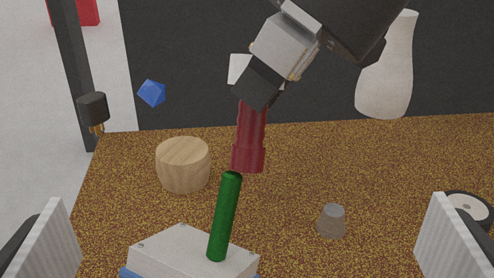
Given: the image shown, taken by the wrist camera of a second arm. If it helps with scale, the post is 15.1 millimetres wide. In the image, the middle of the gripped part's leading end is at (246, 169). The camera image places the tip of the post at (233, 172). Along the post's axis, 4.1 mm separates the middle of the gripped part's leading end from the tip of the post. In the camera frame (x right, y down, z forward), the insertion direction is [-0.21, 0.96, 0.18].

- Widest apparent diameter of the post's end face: 16 px
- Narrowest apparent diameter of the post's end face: 4 px
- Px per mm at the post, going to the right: 1.4
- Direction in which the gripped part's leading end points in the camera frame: [-0.11, 0.98, 0.14]
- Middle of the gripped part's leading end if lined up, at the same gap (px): (234, 167)
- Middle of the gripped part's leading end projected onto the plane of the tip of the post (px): (245, 174)
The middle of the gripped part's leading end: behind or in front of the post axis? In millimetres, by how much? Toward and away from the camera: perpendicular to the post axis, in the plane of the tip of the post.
Hard to tell from this view: somewhere between 5.0 mm in front and 6.0 mm behind. I'd look again from closer, or from another side.
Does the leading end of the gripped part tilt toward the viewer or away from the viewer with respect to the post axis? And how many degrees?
2 degrees toward
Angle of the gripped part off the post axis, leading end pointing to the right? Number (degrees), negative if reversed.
6
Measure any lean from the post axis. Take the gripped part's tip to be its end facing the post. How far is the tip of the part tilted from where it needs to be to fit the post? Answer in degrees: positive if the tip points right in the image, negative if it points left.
+6°
